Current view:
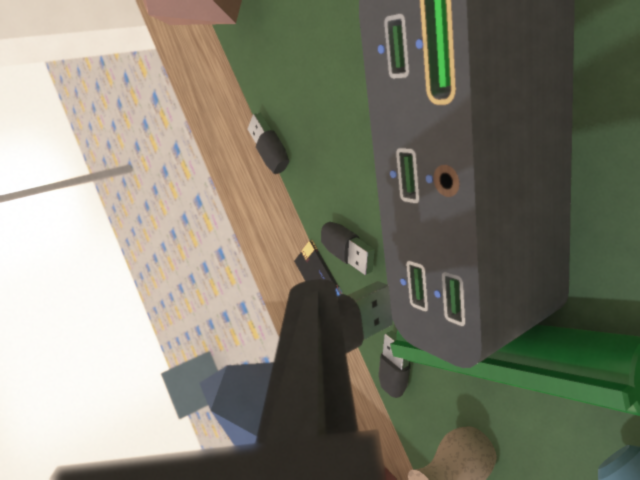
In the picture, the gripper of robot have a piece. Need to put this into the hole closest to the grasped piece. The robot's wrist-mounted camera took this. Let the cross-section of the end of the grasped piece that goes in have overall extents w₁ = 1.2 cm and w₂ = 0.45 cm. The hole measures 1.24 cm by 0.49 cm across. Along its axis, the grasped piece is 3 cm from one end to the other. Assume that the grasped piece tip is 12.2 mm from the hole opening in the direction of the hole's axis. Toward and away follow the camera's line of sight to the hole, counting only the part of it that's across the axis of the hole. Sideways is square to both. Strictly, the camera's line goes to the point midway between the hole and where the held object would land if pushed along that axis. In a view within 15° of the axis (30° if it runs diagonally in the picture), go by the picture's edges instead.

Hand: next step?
It's lined up and straight, so push it straight in.
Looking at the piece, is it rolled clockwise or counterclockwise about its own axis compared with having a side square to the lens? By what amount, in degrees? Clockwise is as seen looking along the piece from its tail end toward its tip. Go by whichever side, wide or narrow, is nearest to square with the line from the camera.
Clockwise, 34 degrees
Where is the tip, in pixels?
(385, 302)
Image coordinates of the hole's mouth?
(417, 286)
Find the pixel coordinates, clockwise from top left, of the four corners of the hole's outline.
(409, 264), (422, 268), (425, 308), (412, 303)
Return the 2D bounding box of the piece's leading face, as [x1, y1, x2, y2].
[377, 280, 393, 324]
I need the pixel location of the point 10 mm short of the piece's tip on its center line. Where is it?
(357, 316)
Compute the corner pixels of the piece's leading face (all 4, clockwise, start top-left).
(377, 280), (389, 284), (393, 324), (382, 319)
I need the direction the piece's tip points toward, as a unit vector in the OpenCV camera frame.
[0.80, -0.30, 0.52]
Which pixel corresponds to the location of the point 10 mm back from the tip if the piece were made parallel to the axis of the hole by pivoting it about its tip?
(357, 316)
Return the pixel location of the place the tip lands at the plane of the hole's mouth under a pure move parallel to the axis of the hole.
(417, 286)
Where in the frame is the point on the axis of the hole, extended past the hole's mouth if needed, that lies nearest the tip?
(385, 302)
